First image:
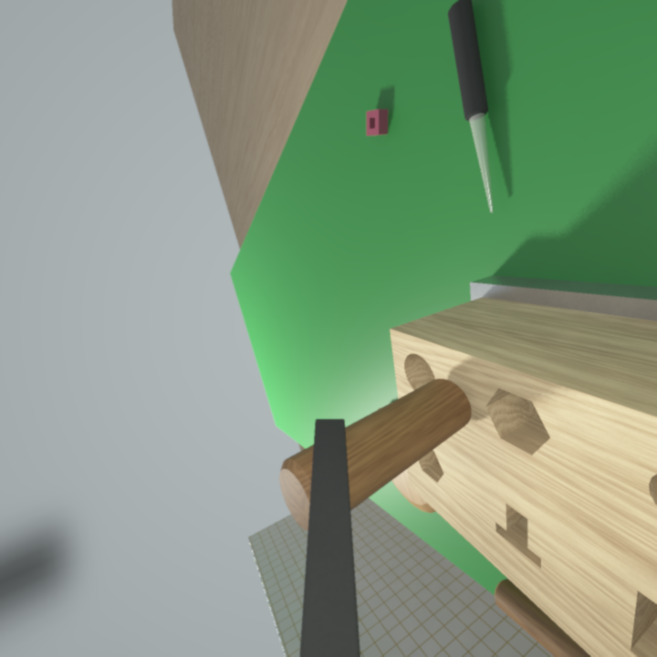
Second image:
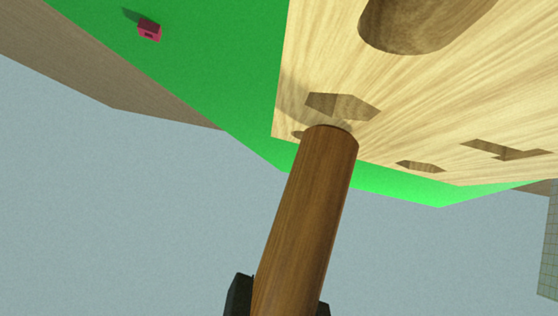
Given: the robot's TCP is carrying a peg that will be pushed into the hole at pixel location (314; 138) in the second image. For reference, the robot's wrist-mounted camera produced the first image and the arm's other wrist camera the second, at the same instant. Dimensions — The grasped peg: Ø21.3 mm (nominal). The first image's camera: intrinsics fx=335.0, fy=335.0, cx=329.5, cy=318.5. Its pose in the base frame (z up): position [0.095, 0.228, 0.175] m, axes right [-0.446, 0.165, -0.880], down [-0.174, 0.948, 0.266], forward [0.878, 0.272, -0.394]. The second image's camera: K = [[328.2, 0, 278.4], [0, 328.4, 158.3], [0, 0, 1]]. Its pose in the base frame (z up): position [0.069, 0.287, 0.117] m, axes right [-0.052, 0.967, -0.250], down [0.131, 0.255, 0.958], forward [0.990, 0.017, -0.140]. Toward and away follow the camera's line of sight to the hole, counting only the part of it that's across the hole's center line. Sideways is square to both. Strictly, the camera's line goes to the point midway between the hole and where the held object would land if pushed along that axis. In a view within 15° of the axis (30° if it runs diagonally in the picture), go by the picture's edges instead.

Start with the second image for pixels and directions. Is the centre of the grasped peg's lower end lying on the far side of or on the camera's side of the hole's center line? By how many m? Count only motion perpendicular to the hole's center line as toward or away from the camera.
camera's side, 0.020 m
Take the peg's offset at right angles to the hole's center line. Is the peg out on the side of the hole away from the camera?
No
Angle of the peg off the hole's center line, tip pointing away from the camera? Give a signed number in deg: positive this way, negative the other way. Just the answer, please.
12
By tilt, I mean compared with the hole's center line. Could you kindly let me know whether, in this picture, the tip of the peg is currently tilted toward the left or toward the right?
The tip is tilted toward the right.
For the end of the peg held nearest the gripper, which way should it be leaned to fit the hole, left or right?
right
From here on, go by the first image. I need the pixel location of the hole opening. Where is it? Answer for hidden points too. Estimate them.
(419, 375)
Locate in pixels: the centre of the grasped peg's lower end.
(449, 401)
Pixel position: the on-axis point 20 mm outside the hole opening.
(384, 390)
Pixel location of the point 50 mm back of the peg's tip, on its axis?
(361, 457)
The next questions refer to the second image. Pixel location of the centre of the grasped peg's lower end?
(332, 136)
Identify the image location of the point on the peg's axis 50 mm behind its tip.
(291, 271)
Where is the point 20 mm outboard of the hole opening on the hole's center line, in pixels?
(303, 183)
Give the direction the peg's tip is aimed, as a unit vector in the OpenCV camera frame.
[0.31, -0.89, 0.34]
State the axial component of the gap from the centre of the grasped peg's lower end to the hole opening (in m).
0.002 m
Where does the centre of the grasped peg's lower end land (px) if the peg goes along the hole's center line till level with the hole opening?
(333, 131)
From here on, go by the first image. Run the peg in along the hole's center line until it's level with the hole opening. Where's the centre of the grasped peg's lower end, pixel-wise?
(453, 399)
